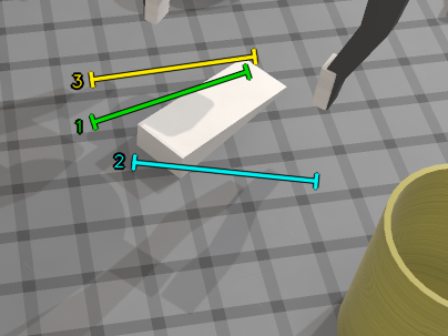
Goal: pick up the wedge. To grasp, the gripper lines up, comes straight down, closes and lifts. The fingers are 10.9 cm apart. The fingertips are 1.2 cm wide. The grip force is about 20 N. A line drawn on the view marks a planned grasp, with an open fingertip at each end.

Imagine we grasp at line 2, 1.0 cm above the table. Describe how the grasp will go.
A finger catches its edge, and pushes it aside.
